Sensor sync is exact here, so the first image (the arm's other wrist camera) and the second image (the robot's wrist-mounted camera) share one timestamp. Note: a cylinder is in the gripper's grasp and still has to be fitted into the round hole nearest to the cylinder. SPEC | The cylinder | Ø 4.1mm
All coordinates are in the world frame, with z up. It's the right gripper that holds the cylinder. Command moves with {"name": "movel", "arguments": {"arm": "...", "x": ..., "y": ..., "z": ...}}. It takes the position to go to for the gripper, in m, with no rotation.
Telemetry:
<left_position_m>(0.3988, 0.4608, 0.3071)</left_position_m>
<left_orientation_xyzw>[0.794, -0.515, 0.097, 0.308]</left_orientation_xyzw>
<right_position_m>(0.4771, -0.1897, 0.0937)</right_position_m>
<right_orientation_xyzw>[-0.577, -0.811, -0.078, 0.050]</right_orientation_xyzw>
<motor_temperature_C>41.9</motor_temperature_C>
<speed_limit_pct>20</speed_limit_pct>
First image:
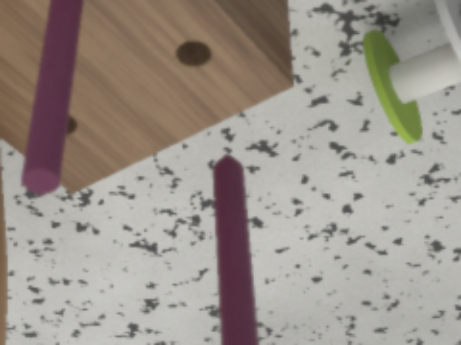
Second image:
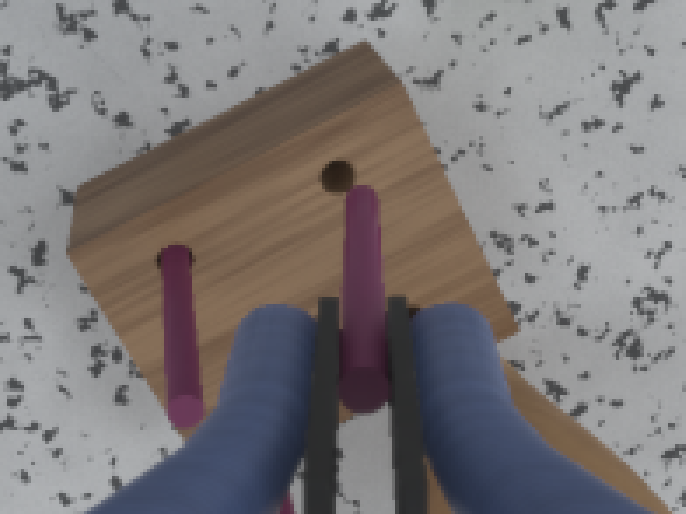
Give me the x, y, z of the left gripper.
(0.3988, 0.4608, 0.3071)
